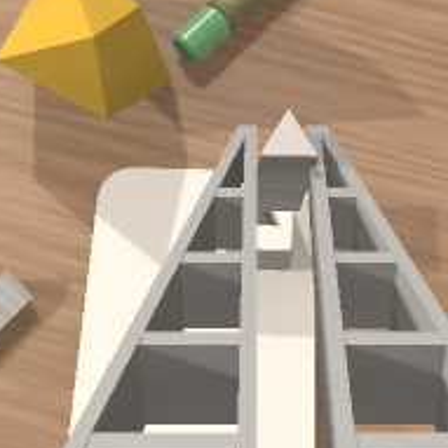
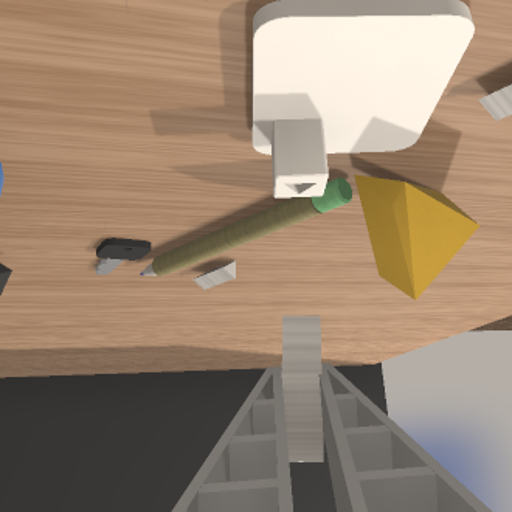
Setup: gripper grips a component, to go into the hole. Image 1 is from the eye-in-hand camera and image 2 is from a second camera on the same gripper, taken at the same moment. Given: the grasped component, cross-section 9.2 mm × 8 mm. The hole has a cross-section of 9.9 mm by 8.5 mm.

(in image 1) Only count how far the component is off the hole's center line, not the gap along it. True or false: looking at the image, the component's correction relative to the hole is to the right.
False

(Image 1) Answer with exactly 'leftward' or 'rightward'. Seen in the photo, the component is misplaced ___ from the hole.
rightward

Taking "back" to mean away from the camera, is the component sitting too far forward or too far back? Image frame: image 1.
too far forward

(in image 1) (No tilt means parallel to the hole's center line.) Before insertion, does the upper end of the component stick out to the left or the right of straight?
right

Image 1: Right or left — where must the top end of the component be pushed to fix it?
It must be pushed to the left.

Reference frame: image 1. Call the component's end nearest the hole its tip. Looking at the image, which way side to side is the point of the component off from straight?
Left
